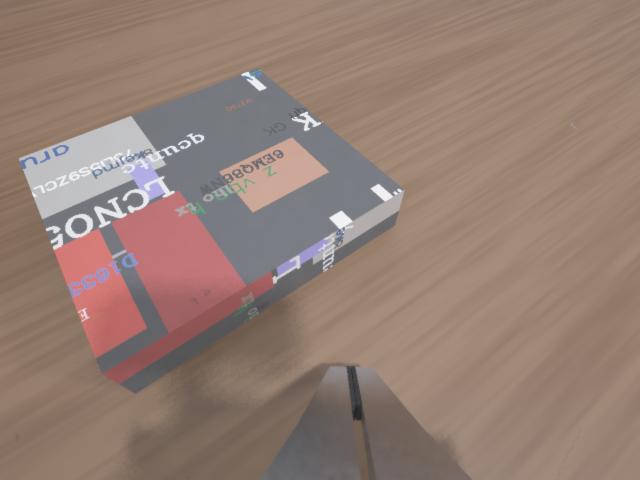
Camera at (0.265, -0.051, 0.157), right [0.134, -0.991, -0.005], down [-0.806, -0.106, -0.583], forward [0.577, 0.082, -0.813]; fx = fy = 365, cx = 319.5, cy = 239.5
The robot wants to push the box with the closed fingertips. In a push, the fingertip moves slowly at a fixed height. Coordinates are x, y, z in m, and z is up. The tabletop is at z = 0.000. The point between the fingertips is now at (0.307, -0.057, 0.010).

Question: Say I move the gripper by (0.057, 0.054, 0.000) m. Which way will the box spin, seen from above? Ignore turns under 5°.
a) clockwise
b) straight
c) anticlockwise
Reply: b

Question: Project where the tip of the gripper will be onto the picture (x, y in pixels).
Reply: (252, 240)
